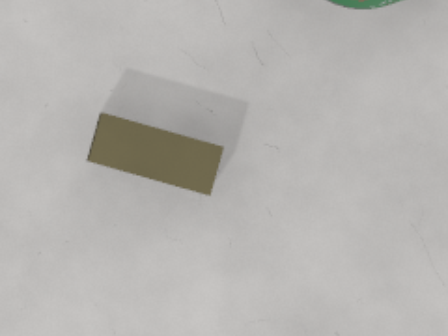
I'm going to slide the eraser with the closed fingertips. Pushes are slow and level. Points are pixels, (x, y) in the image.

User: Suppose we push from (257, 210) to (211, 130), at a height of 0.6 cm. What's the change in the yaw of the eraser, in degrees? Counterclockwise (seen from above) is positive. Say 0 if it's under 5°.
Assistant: 26
